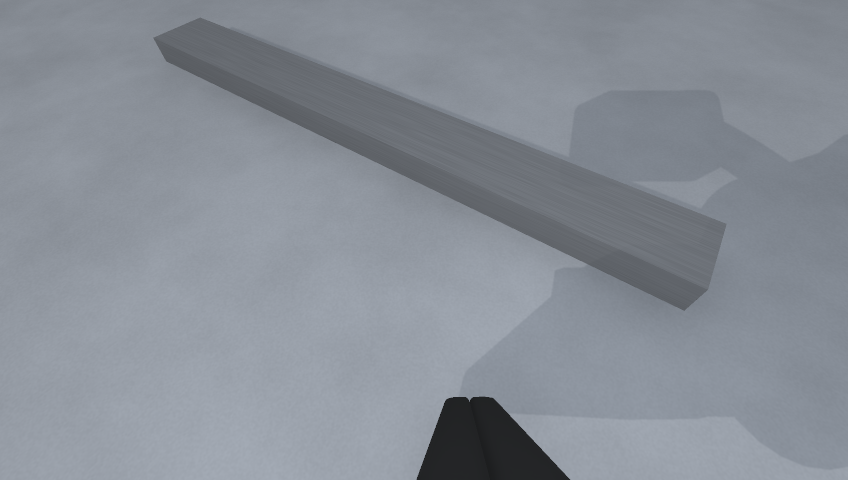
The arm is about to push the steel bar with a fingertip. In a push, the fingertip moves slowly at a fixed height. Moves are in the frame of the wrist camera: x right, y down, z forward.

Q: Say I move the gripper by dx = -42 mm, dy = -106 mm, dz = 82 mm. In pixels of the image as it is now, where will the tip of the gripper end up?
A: (354, 94)

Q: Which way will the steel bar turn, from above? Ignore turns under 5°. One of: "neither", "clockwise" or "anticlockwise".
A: neither
